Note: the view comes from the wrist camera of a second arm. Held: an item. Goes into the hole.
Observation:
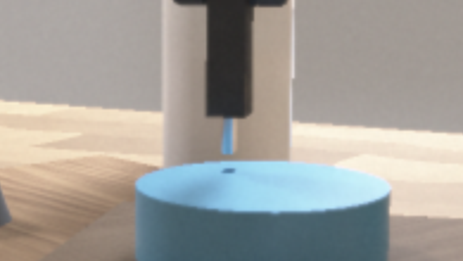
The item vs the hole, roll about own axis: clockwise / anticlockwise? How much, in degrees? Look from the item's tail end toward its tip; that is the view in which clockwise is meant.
Hard to tell from this view: probably between 14° clockwise and 32° anticlockwise. I'd look again from closer, or from another side.
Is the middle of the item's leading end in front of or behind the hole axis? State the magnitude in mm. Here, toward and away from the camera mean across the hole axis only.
Hard to tell from this view: probably between 9 mm in front and 4 mm behind. A closer look or another angle would help.
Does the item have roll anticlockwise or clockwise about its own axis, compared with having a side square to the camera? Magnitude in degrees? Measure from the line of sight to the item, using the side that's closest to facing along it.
Hard to tell from this view: somewhere between 49° clockwise and 3° clockwise. I'd look again from closer, or from another side.
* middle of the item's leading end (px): (228,151)
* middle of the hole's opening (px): (228,170)
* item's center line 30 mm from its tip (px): (230,18)
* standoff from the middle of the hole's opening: 4 mm
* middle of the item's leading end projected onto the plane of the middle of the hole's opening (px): (228,170)
